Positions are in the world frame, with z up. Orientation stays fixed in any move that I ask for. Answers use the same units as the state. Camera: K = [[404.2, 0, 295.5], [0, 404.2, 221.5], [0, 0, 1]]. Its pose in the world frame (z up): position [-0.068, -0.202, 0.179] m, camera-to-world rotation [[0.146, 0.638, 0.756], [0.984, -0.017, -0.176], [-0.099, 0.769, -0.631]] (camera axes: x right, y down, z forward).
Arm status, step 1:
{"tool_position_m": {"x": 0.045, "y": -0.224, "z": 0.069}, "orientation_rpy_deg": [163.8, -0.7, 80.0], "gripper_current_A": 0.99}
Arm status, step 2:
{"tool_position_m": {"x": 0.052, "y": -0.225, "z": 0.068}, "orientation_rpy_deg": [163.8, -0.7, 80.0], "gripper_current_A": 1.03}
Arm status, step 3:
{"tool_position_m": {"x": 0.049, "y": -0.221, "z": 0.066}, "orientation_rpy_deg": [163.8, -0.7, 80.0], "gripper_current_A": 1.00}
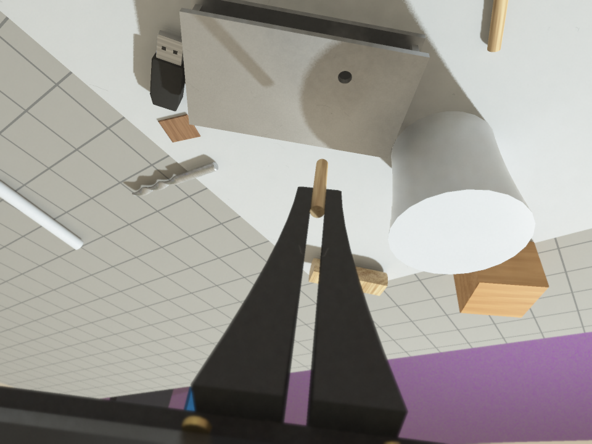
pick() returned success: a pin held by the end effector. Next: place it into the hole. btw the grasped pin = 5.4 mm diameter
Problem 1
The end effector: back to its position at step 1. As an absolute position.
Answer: {"x": 0.045, "y": -0.224, "z": 0.069}
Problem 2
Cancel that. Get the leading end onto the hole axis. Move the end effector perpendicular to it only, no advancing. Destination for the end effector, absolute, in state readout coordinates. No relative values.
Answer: {"x": 0.020, "y": -0.210, "z": 0.066}
